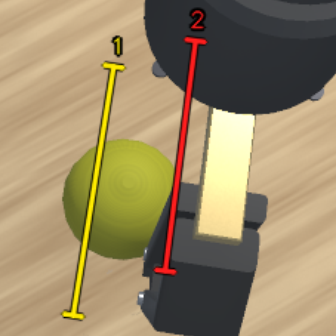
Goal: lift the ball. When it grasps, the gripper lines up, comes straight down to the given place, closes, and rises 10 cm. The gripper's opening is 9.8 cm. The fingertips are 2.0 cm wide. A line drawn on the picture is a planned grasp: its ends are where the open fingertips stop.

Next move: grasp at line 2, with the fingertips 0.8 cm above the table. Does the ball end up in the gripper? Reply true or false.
false
